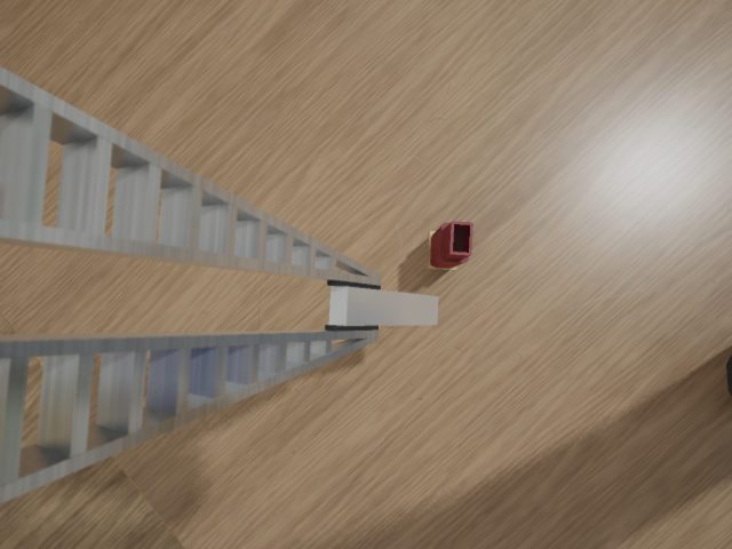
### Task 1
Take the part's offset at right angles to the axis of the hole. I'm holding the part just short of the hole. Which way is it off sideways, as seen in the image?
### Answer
Left.
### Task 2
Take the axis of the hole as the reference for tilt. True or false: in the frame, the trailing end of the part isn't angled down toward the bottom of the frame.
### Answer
True
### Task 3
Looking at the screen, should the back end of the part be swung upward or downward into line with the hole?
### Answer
downward
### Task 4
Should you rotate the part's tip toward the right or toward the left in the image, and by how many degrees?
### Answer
Toward the left, 33°
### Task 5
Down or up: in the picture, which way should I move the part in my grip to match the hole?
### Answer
up
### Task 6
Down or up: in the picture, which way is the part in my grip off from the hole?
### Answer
down
